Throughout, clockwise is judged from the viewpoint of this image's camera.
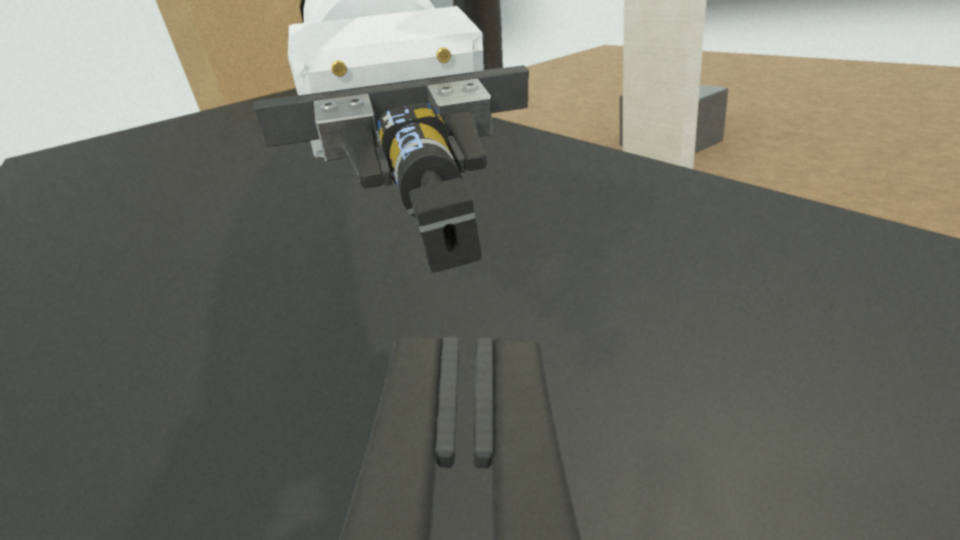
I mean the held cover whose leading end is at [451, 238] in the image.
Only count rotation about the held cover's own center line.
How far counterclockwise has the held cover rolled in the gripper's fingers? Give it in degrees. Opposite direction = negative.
5
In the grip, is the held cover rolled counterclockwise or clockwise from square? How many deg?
Counterclockwise, 5°
